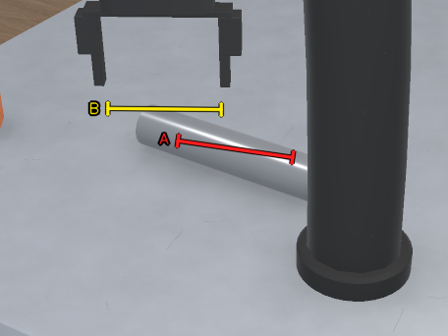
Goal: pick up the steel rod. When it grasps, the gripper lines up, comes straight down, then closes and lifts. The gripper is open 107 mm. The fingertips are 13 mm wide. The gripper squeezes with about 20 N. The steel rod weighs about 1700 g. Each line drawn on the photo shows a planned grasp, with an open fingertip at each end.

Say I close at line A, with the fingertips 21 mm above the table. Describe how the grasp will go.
A finger hits the steel rod on the way in.
